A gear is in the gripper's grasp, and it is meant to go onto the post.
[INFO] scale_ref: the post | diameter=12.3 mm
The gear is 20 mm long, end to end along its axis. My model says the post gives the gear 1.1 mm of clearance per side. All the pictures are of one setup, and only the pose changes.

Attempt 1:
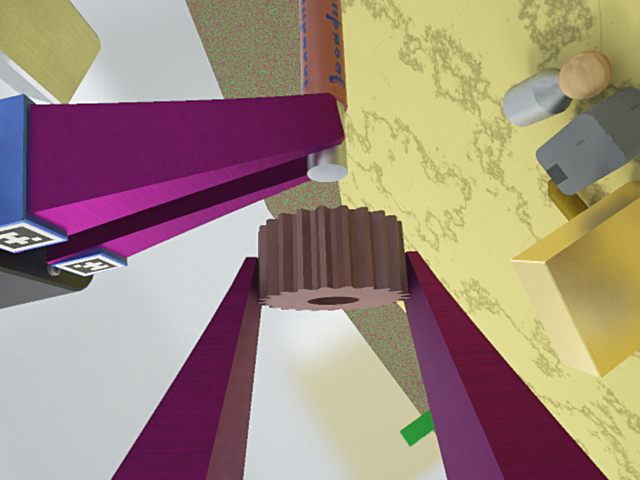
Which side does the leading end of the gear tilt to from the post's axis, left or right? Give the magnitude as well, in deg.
0°
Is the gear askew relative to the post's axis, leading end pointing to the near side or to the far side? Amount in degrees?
0°
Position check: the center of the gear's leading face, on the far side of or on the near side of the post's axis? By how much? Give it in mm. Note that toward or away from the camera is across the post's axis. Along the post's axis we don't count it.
0 mm
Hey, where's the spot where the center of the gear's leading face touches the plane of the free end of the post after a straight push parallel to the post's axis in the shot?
(327, 173)
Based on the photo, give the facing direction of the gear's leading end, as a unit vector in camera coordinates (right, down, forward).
[-0.03, -0.96, 0.29]

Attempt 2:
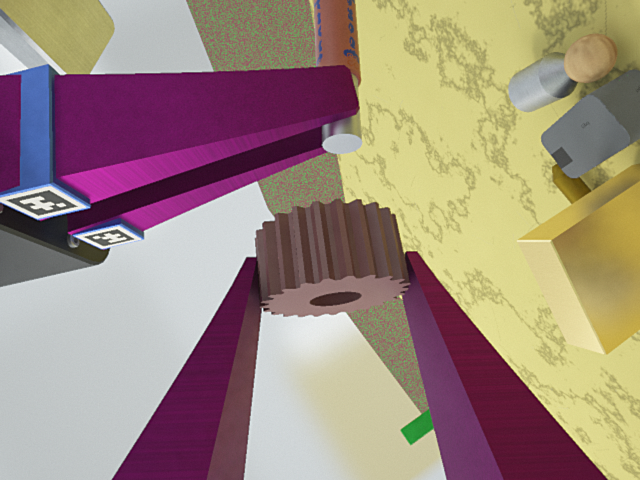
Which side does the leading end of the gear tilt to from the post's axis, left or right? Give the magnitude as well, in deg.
left, 5°
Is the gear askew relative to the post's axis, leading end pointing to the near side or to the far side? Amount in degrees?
far side, 5°
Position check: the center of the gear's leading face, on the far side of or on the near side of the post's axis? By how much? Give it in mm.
0 mm
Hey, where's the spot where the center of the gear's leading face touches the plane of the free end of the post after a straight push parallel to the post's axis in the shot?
(322, 145)
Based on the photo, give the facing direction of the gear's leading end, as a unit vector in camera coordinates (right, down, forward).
[-0.13, -0.92, 0.37]

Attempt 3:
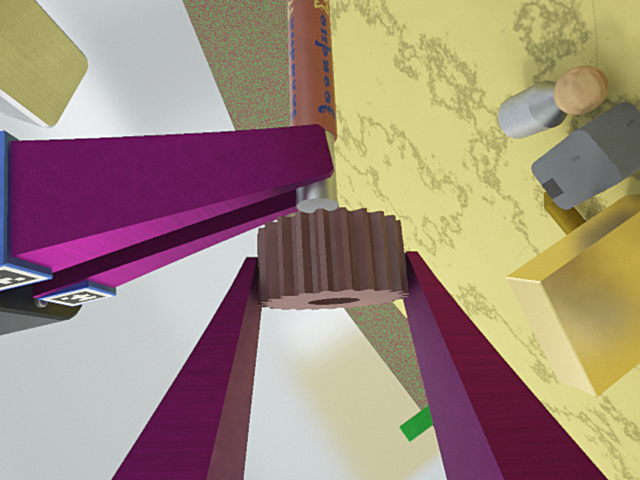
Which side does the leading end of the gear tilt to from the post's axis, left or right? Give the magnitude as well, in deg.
left, 1°
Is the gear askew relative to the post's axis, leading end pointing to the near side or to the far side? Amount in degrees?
near side, 1°
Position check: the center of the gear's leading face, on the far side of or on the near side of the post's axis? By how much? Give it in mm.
near side, 1 mm
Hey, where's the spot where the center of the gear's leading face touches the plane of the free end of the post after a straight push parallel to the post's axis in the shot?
(327, 204)
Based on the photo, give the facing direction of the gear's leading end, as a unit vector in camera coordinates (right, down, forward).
[-0.06, -0.96, 0.26]
